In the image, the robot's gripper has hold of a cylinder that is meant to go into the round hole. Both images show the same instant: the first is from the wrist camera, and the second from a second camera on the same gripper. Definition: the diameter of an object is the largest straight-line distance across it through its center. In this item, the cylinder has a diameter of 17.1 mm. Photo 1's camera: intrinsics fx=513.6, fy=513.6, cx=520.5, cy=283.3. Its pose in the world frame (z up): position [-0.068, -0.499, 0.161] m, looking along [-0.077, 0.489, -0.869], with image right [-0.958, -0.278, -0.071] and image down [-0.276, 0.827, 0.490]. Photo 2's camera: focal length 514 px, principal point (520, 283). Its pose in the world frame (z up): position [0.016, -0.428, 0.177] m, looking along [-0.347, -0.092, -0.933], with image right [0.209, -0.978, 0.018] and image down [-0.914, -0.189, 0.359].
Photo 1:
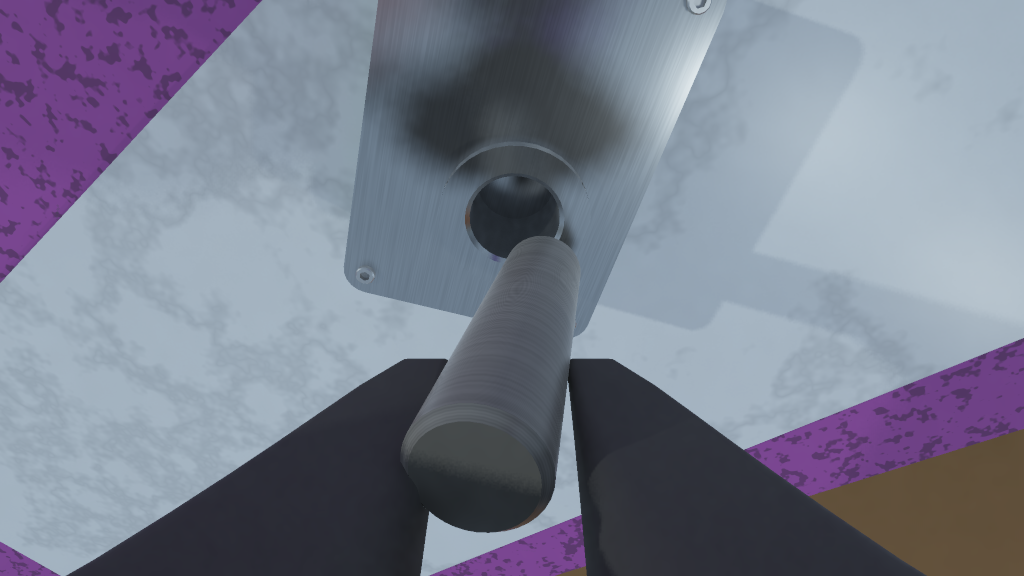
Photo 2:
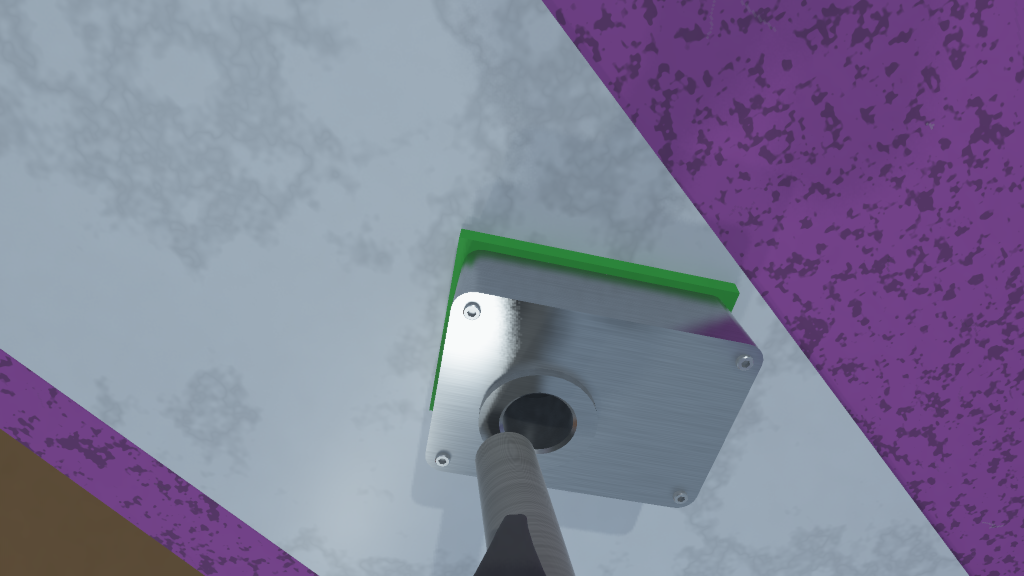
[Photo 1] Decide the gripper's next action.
Swing the cylinder's tail end 8° right and 10° to the far side, pivoting on its tip. Shift the cylinder 6.1 mm left and 10.2 mm to the near side. Then slide it straight in.
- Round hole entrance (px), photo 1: (514, 221)
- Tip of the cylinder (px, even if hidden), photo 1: (543, 270)
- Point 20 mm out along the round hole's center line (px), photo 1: (513, 263)
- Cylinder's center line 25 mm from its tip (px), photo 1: (528, 315)
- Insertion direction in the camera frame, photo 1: [0.00, -0.51, 0.86]
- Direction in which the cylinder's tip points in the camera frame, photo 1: [0.15, -0.35, 0.93]
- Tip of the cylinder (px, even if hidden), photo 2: (504, 456)
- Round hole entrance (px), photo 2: (538, 424)
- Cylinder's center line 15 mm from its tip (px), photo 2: (512, 490)
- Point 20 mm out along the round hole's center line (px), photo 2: (540, 477)
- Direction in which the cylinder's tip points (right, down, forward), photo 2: [-0.16, -0.27, 0.95]
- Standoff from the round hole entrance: 4.9 mm
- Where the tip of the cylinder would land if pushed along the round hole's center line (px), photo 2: (505, 443)
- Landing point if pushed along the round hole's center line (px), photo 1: (542, 260)
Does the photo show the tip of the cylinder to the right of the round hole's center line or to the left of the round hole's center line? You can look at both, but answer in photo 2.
Left
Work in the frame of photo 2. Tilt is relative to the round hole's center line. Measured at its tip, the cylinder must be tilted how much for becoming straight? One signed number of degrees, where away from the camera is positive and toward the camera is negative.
-9°
